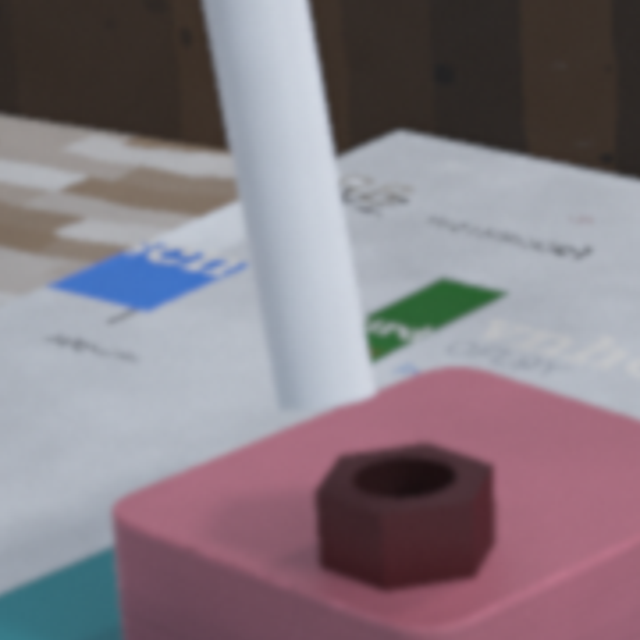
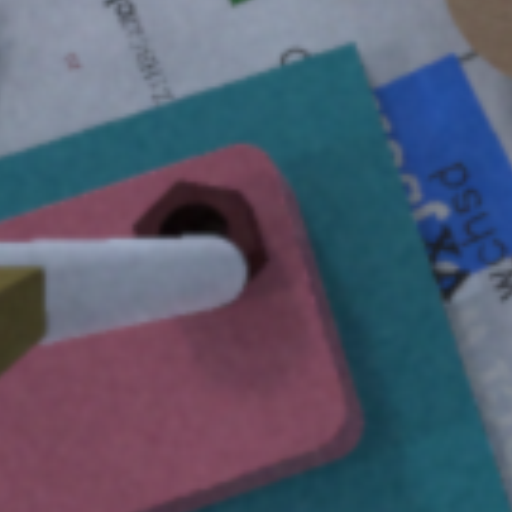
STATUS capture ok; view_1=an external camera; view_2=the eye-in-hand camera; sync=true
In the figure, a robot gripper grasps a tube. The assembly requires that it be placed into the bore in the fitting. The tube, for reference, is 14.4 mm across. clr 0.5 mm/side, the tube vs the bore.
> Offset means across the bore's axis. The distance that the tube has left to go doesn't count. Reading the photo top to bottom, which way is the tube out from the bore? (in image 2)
Toward the bottom
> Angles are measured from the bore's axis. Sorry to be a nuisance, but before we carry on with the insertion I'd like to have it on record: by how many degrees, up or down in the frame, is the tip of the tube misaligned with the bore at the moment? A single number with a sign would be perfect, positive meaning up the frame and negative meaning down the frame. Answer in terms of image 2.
+15°
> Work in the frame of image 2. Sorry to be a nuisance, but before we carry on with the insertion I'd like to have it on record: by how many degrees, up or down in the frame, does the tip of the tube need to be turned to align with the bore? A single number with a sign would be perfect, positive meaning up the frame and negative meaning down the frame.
-15°
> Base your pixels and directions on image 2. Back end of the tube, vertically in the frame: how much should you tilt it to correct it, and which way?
15°, up
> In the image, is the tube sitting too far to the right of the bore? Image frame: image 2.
Yes
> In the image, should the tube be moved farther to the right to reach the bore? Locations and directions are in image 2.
No
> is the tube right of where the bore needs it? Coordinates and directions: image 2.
yes
